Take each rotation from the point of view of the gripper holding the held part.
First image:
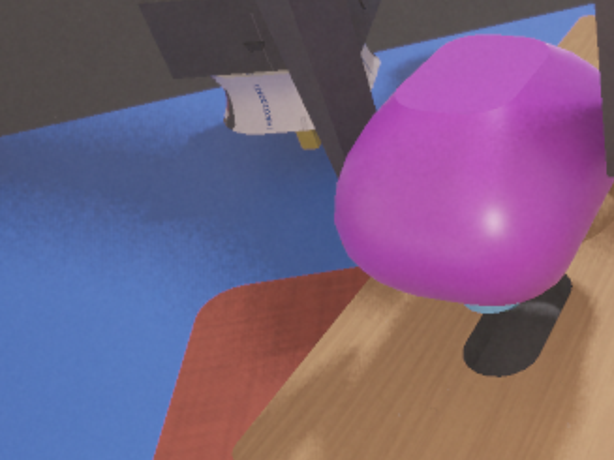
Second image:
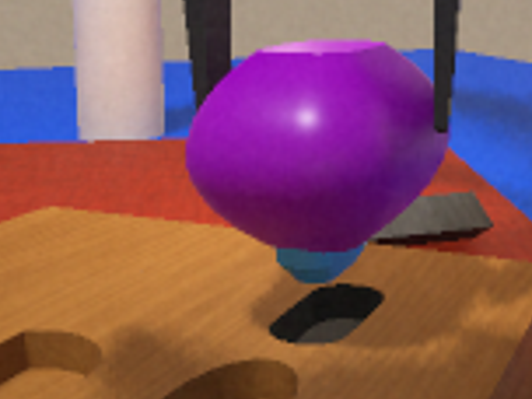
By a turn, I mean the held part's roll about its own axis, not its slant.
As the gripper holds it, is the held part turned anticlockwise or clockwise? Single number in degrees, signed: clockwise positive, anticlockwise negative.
+14
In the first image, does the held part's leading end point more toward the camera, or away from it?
Away
